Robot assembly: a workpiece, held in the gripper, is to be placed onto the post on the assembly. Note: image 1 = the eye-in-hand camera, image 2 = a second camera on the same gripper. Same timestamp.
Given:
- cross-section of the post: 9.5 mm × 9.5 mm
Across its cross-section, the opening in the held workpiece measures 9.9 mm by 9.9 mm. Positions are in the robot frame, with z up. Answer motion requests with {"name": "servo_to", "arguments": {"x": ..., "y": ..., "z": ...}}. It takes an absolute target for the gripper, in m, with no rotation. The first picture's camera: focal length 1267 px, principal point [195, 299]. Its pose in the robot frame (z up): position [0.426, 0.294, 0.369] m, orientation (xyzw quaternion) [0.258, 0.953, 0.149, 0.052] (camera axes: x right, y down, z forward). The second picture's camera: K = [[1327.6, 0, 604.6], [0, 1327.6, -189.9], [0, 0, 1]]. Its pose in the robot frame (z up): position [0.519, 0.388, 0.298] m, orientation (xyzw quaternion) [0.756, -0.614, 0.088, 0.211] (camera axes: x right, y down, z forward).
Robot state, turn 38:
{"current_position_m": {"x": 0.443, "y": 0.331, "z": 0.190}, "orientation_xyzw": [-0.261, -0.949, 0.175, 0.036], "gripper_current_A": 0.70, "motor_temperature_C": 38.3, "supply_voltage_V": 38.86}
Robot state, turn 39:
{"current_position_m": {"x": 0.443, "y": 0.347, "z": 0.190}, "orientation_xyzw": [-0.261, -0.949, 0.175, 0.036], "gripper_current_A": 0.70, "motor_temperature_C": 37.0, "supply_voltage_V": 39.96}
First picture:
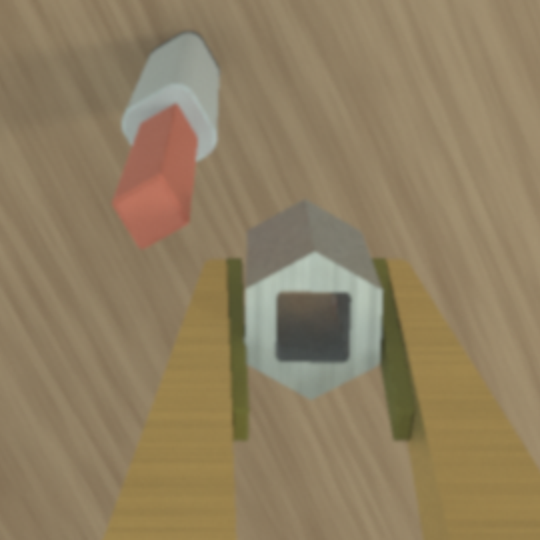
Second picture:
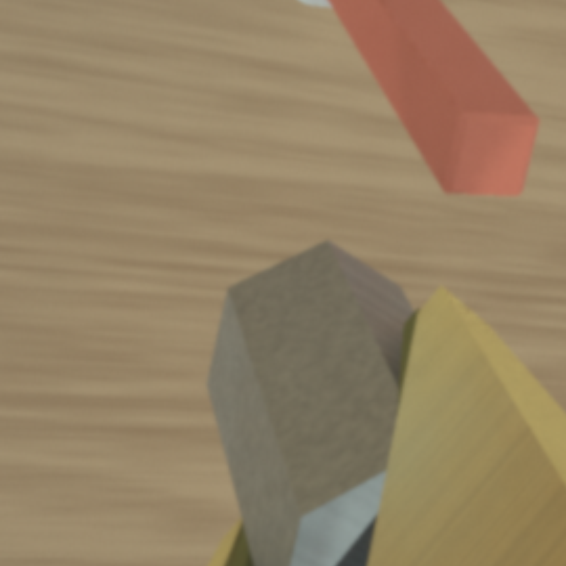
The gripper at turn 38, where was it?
{"x": 0.443, "y": 0.331, "z": 0.190}

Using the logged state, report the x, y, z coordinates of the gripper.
{"x": 0.443, "y": 0.347, "z": 0.190}

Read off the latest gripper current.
0.70 A

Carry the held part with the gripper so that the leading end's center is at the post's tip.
{"name": "servo_to", "arguments": {"x": 0.461, "y": 0.329, "z": 0.185}}

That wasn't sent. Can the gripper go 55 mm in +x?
{"name": "servo_to", "arguments": {"x": 0.498, "y": 0.347, "z": 0.190}}
